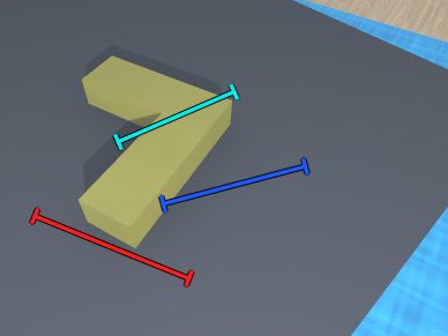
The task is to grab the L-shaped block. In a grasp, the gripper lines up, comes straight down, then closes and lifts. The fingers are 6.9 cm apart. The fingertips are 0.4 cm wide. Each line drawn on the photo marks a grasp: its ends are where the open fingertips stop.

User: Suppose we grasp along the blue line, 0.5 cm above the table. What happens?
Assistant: A finger hits the L-shaped block on the way in.
